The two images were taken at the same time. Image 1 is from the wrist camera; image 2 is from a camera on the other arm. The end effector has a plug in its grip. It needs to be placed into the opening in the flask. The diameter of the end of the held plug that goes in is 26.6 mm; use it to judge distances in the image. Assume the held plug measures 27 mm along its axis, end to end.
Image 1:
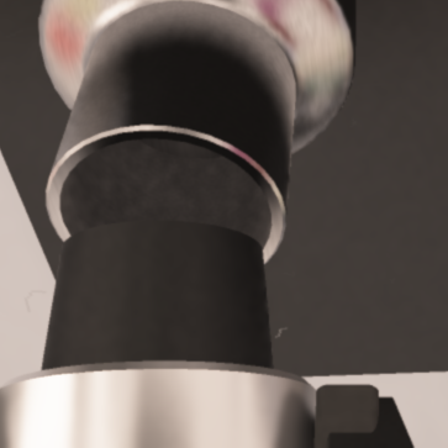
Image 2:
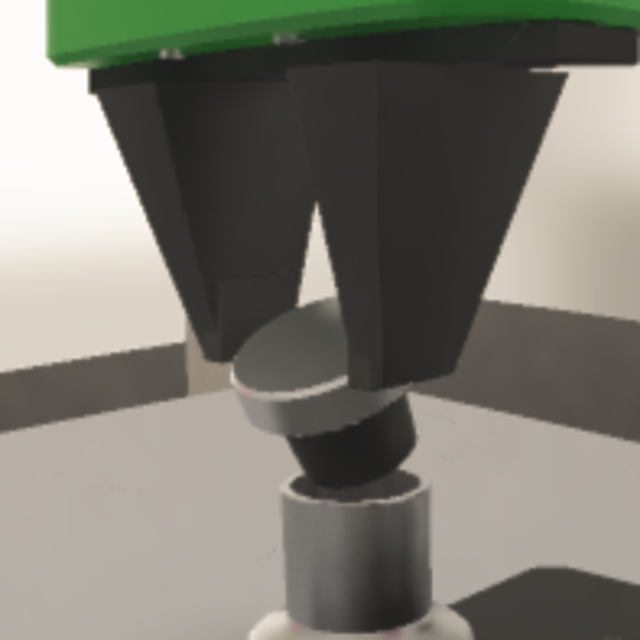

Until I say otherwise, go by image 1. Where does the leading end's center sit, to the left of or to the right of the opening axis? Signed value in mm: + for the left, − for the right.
-0.5

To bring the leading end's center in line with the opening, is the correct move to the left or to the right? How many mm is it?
left, 0.5 mm

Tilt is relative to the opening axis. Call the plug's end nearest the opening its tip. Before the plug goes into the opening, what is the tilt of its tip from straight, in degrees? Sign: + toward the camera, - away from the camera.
+23°

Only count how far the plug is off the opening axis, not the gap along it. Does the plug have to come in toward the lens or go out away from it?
out

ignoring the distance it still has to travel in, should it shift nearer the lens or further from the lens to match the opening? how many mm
further from the lens, 0.9 mm

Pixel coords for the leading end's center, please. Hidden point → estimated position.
[164, 252]

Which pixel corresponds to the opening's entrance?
[166, 217]

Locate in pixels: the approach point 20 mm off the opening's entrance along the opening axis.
[141, 343]

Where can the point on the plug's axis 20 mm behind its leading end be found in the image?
[158, 417]

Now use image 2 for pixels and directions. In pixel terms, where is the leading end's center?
[359, 451]

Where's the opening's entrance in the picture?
[355, 483]

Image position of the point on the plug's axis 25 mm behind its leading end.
[321, 348]

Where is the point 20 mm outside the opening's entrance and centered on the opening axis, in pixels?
[352, 387]

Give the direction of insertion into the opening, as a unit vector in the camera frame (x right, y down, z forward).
[0.00, 0.95, 0.31]

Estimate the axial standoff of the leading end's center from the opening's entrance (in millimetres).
6.7 mm

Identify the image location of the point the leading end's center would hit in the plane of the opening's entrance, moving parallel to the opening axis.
[360, 483]

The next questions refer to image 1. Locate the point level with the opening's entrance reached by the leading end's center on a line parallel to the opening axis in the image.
[171, 213]
